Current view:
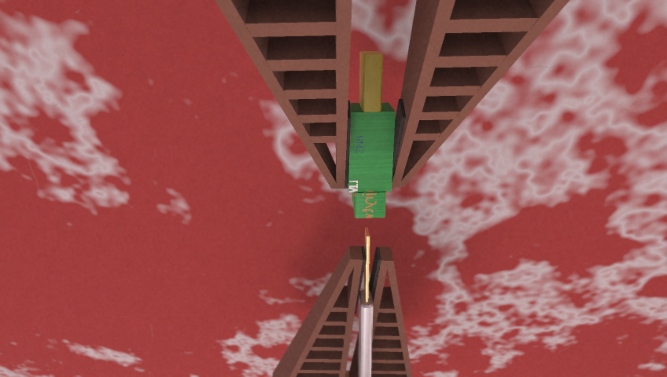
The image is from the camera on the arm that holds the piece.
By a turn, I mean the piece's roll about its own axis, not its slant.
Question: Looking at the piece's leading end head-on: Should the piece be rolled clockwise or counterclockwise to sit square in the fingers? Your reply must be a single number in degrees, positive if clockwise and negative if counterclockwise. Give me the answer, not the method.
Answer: 0
